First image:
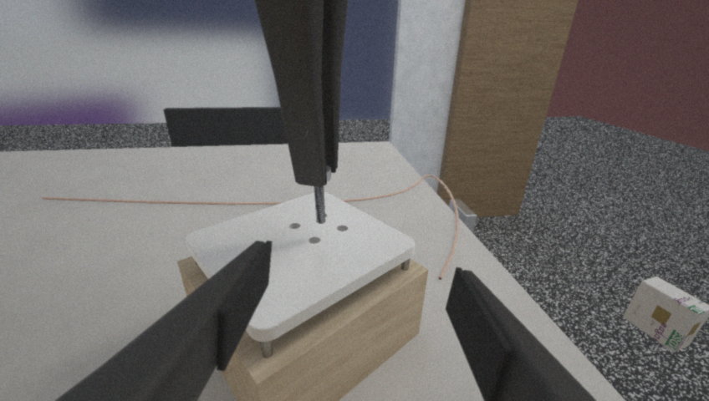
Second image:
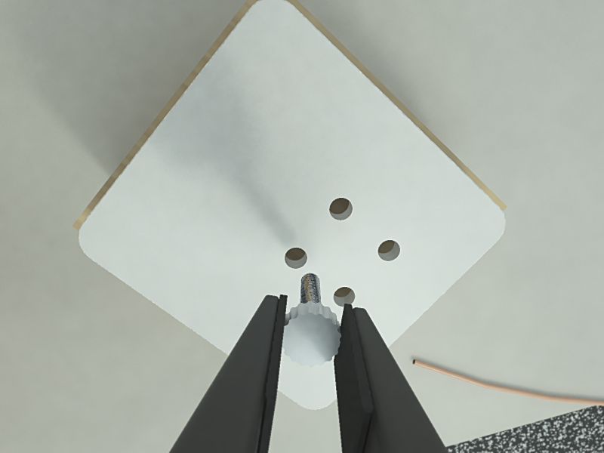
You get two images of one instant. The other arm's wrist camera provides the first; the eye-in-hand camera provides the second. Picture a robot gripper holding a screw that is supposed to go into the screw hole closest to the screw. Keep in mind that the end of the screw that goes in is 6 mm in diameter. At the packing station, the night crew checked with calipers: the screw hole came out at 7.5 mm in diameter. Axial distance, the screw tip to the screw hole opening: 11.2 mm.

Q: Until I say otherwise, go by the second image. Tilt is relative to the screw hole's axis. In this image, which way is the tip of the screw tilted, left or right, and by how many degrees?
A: Right, 4 degrees
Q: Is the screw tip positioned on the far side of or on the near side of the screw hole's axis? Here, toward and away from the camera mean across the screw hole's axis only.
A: far side
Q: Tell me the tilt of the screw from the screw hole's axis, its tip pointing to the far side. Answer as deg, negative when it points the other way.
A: 1
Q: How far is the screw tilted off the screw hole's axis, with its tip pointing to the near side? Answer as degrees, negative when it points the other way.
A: -1
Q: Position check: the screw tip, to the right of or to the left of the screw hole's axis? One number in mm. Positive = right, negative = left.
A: 3.5
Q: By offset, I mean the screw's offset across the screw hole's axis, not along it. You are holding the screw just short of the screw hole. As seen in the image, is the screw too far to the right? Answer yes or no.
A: Yes
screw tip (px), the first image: (321, 221)
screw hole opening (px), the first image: (314, 240)
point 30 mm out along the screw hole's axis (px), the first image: (312, 195)
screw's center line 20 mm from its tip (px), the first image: (319, 192)
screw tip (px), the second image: (310, 281)
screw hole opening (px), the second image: (295, 258)
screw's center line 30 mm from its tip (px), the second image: (310, 330)
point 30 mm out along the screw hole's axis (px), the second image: (300, 298)
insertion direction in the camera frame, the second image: [-0.06, -0.29, 0.96]
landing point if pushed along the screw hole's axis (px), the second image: (307, 267)
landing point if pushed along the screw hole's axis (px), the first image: (321, 237)
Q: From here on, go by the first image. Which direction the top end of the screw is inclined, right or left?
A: It is inclined to the left.
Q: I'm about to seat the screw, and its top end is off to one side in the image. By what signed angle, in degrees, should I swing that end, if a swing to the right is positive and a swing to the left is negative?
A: 2°
